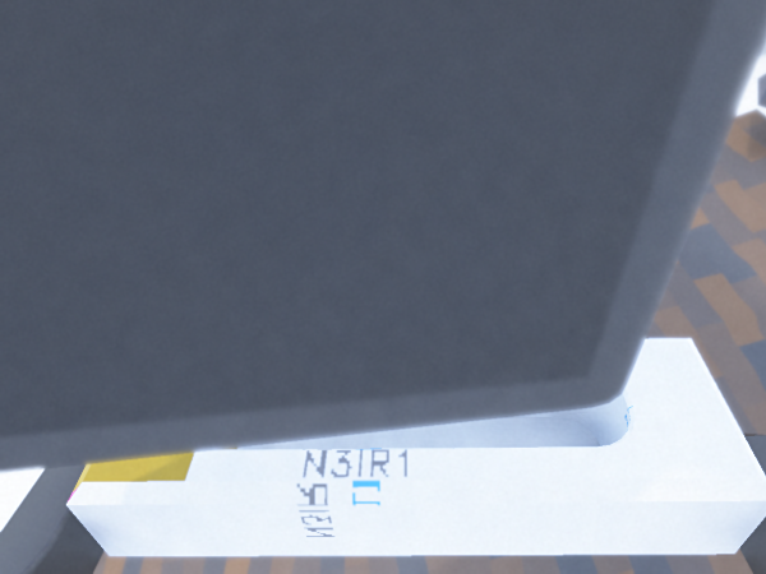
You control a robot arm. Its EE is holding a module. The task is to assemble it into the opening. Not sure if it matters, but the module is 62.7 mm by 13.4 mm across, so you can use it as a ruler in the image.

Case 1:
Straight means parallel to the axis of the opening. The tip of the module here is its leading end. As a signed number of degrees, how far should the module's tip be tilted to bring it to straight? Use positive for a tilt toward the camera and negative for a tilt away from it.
-3°
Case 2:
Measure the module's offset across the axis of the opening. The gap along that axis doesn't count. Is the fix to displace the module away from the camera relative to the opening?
Yes
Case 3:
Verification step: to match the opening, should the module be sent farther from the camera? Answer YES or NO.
YES
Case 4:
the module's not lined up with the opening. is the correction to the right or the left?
to the right
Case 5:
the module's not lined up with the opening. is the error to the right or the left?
to the left
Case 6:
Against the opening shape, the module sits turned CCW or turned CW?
CCW
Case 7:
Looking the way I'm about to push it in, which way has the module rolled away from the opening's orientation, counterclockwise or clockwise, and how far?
Counterclockwise, 9°.
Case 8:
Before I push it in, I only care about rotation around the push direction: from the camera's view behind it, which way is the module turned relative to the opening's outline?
Counterclockwise
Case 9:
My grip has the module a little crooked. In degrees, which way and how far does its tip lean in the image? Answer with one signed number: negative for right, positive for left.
4°
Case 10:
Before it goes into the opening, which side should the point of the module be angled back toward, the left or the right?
It should be angled back toward the right.
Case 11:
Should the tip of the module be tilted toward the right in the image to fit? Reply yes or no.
yes
